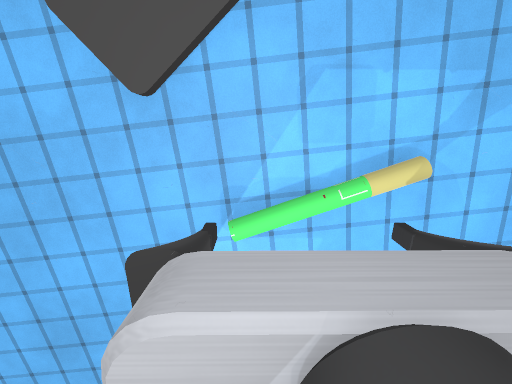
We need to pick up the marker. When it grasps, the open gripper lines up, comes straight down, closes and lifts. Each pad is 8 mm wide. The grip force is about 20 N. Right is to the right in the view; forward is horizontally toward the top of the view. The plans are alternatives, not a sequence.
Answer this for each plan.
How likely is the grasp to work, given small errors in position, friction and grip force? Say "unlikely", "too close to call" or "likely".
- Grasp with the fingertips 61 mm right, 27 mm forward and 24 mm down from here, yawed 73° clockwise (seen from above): too close to call
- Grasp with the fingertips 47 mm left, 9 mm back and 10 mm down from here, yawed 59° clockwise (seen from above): unlikely
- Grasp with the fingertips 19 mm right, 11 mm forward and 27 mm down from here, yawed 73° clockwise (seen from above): likely
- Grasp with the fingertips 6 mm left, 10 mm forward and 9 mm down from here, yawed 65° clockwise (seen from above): unlikely
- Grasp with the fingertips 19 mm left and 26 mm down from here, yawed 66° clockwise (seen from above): likely
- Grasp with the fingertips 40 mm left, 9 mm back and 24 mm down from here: unlikely
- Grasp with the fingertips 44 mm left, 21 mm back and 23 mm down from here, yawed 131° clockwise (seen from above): unlikely
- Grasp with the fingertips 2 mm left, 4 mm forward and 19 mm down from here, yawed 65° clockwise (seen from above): unlikely
